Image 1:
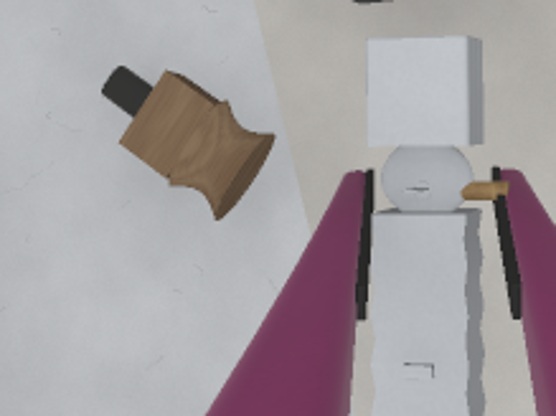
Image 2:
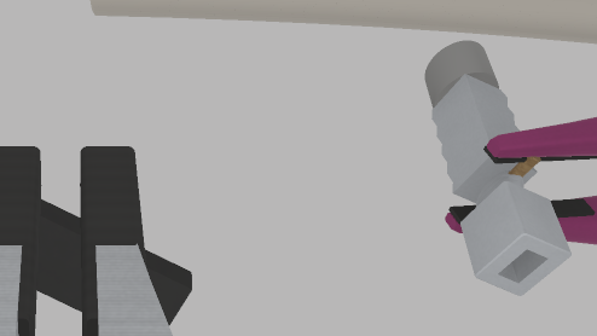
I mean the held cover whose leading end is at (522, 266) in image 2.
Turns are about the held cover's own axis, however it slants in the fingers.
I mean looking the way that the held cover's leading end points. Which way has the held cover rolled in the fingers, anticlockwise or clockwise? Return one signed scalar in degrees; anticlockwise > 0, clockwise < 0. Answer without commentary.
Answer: 14.6
